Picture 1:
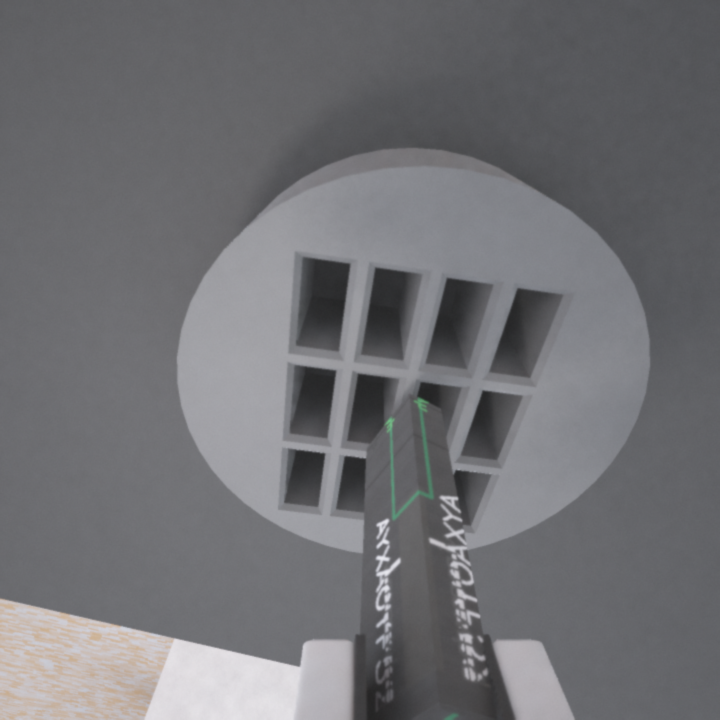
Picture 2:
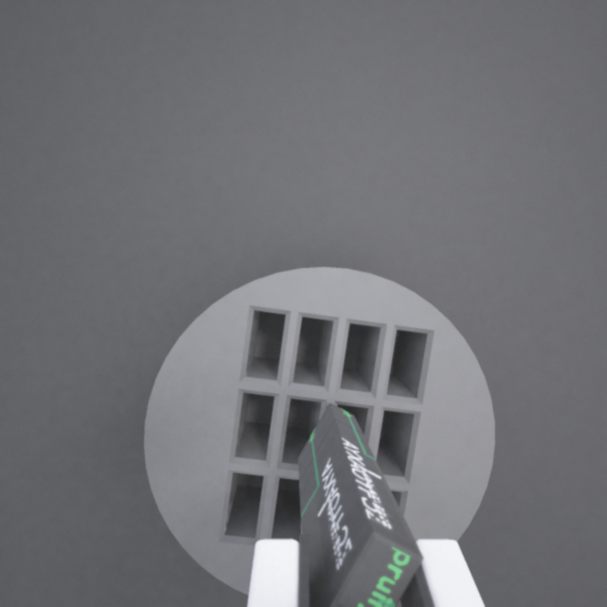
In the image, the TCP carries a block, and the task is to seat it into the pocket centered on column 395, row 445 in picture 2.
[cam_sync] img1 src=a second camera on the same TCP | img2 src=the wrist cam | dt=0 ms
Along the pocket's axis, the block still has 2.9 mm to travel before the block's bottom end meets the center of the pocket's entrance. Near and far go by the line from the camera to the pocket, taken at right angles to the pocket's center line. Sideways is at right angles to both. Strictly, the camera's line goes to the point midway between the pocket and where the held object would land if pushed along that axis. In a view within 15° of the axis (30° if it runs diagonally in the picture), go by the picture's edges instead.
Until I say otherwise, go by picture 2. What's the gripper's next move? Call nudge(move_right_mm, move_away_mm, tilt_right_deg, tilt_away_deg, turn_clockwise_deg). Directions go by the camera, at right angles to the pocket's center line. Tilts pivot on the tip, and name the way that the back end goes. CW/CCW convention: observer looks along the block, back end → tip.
nudge(26.4, 17.7, -1, 1, -21)
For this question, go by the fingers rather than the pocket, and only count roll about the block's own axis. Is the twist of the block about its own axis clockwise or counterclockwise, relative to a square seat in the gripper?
clockwise
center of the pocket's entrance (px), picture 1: (311, 406)
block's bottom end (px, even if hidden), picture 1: (402, 428)
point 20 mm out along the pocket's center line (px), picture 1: (302, 446)
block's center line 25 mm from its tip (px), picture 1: (406, 484)
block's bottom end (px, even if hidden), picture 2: (326, 436)
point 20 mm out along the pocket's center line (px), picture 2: (409, 468)
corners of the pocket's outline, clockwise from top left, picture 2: (385, 411), (416, 415), (405, 479), (375, 475)
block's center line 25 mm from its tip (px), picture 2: (332, 464)
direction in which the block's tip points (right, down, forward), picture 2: [-0.04, -0.05, 1.00]
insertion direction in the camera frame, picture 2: [-0.03, -0.07, 1.00]
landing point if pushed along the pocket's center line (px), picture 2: (325, 433)
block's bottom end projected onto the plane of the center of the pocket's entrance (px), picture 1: (401, 422)
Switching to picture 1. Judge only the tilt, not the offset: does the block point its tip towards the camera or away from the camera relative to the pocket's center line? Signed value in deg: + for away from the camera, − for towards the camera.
-1
